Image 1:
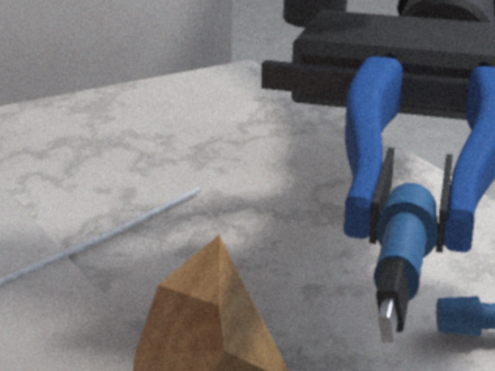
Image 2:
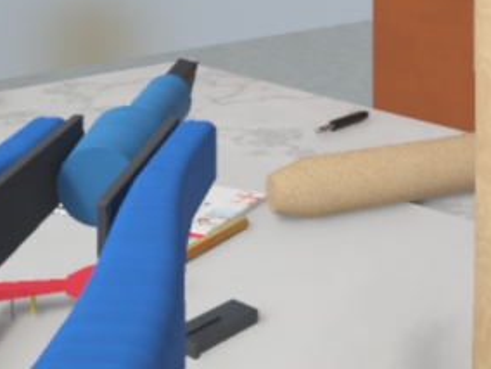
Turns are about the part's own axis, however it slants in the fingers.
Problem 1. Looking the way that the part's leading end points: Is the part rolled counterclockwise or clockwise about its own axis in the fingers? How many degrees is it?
clockwise, 13°

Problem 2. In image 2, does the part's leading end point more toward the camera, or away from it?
away

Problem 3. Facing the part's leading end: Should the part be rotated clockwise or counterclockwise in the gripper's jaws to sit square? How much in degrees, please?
clockwise, 13°
